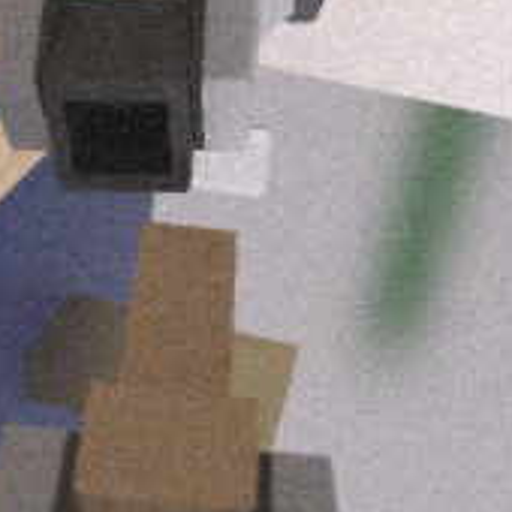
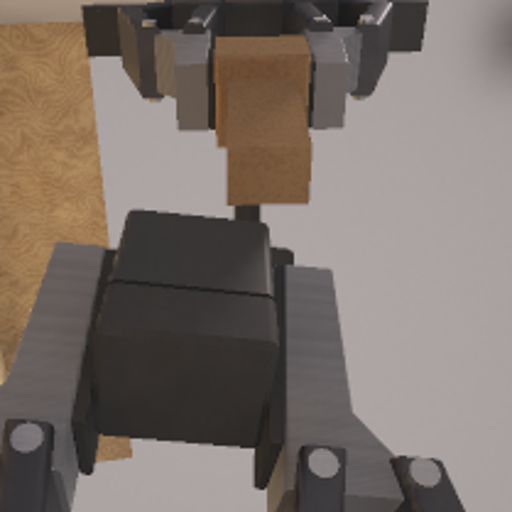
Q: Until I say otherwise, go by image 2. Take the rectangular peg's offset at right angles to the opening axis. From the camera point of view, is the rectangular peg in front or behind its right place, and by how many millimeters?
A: In front, 11.0 mm
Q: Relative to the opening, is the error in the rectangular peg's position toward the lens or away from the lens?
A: Toward the lens
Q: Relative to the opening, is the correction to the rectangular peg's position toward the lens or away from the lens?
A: Away from the lens
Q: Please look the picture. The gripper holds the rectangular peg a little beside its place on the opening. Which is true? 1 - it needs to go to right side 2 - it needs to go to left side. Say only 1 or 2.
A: 2
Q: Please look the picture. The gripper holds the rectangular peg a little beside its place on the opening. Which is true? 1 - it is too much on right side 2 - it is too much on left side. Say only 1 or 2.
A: 1
